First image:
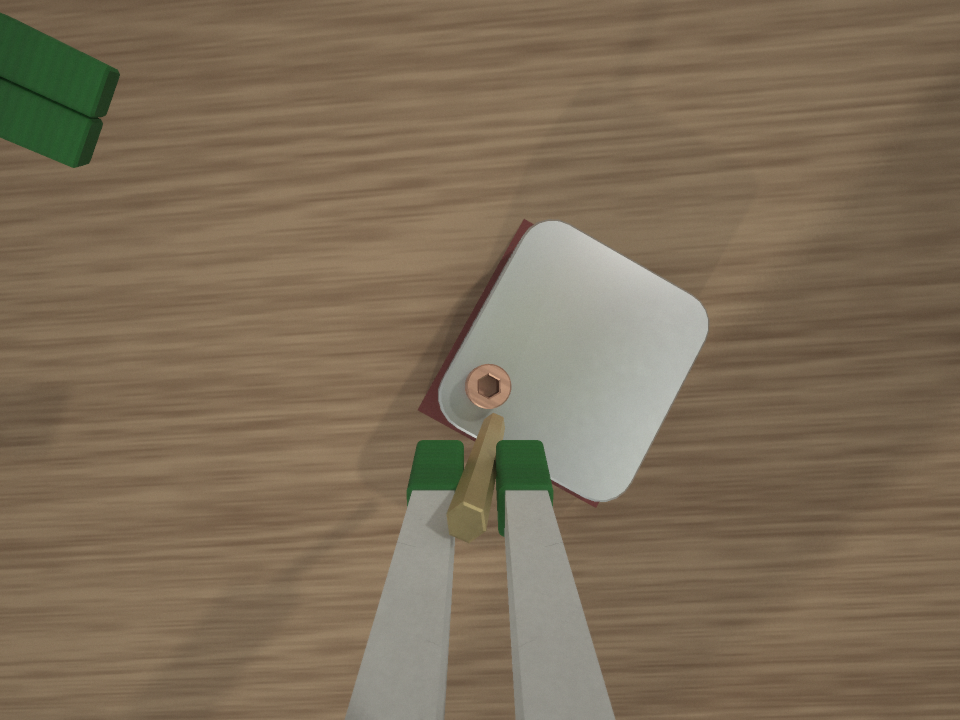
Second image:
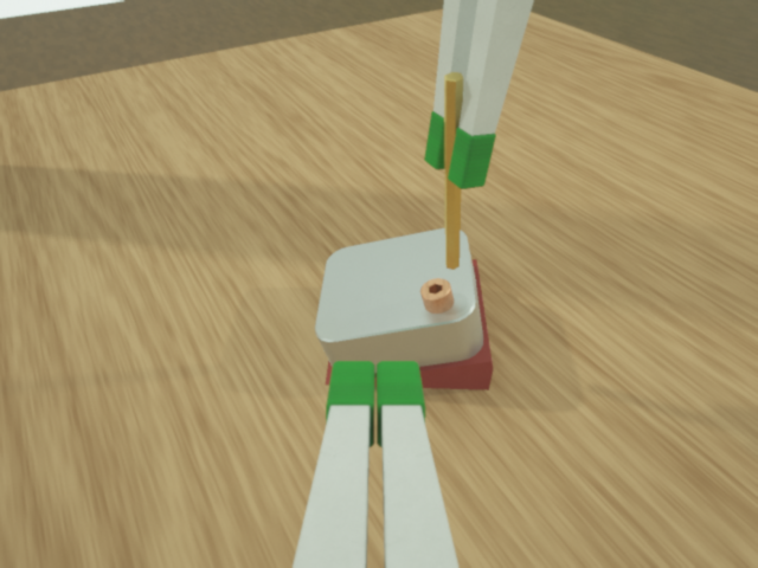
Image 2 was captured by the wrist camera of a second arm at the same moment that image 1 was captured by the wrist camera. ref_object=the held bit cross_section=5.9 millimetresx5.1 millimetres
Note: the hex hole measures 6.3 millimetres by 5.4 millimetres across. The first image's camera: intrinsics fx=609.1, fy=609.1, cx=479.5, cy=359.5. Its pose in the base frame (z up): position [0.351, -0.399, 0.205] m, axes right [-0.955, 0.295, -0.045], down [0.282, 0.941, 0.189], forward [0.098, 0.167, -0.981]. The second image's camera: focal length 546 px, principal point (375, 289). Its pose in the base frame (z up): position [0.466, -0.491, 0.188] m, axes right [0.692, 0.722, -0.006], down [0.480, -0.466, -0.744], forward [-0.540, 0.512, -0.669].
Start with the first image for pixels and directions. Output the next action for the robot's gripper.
Tilt the held bit's rear end 9 deg to the right and 7 deg toward the top of the picture, pivoting on its tip. Twist it 6 deg clockwise, as seen from its rear end. Move the held bit 0.0009 m to the left and 0.0097 m toward the top of the picture. Then guide it straight in.
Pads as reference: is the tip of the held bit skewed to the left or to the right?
Right
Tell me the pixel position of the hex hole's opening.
(489, 386)
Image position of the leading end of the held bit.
(494, 423)
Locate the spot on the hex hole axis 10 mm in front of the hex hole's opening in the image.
(493, 386)
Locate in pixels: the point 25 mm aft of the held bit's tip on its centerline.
(488, 443)
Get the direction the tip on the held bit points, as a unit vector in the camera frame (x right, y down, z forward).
[0.07, -0.07, 0.99]
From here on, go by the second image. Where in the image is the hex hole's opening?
(435, 288)
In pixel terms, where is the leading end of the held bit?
(452, 265)
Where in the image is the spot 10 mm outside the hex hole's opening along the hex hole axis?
(429, 269)
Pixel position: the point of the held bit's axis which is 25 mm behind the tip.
(452, 215)
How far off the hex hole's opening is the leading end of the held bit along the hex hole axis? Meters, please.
0.0052 m
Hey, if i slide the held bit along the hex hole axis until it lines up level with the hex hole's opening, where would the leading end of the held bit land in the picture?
(454, 275)
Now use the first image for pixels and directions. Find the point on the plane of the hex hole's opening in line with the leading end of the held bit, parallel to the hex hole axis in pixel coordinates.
(492, 422)
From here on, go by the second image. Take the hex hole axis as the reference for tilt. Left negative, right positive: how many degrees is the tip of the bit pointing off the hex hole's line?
-10°
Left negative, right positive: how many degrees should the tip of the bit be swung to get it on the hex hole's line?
10°
